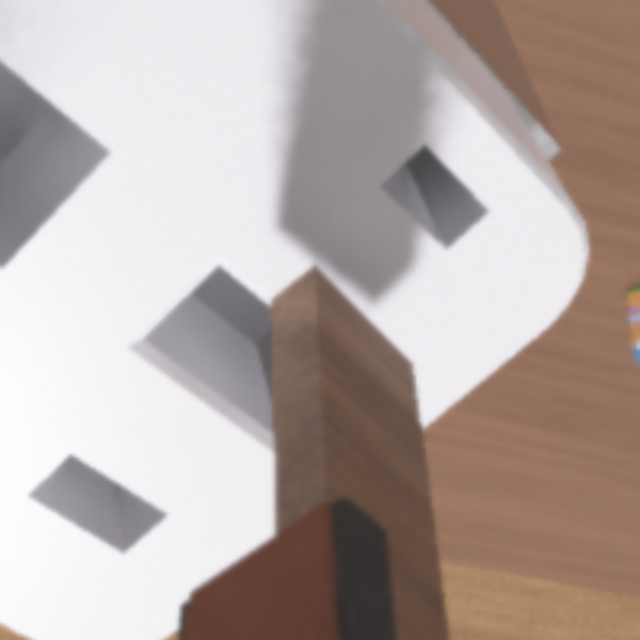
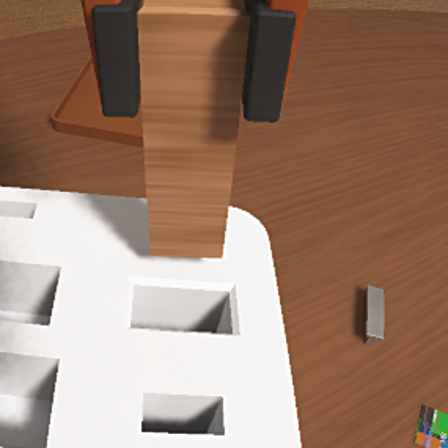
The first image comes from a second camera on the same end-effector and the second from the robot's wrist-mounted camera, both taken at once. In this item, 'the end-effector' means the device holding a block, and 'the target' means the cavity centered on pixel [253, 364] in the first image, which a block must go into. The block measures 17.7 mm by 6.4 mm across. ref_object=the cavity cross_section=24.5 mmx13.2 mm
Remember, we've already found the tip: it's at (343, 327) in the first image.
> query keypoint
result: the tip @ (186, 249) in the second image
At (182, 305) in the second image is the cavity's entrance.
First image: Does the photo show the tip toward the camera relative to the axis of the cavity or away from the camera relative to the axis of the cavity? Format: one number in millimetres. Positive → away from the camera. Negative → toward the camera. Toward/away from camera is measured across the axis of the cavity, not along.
-6
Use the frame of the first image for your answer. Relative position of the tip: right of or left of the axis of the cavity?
Right
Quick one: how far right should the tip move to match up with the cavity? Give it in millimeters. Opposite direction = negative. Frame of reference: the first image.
-11
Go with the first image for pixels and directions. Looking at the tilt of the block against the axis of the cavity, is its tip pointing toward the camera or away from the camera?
Away
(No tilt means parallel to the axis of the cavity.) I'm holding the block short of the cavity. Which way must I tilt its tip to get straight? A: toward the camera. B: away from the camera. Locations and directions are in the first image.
A
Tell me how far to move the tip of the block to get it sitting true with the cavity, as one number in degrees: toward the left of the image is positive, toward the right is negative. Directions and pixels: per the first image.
8°
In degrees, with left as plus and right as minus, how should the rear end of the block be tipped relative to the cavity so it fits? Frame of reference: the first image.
-8°
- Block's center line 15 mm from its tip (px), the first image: (349, 409)
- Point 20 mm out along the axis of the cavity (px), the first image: (281, 471)
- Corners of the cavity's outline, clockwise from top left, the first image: (142, 345), (220, 270), (358, 382), (283, 447)
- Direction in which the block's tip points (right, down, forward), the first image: [0.00, -0.75, 0.67]
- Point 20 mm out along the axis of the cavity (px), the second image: (194, 249)
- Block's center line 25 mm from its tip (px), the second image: (188, 177)
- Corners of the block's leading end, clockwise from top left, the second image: (155, 240), (218, 242), (218, 257), (153, 255)
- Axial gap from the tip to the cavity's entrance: 6 mm
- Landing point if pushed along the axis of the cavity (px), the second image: (183, 266)
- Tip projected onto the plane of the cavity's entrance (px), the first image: (332, 295)
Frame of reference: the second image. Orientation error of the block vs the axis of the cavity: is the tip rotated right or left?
Right
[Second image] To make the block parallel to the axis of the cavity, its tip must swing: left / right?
Left
